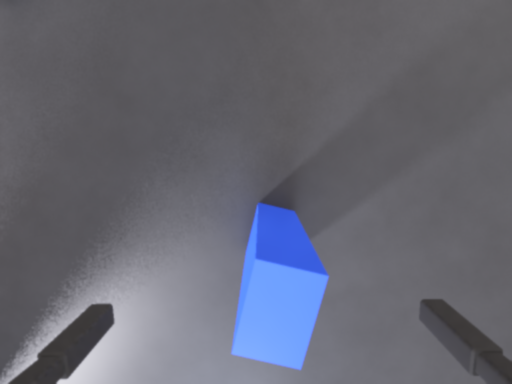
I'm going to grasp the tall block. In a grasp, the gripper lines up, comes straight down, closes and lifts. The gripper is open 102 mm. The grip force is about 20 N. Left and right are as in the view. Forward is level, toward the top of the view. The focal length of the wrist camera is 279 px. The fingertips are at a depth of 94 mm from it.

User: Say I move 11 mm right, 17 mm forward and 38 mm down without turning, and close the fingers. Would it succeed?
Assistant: No
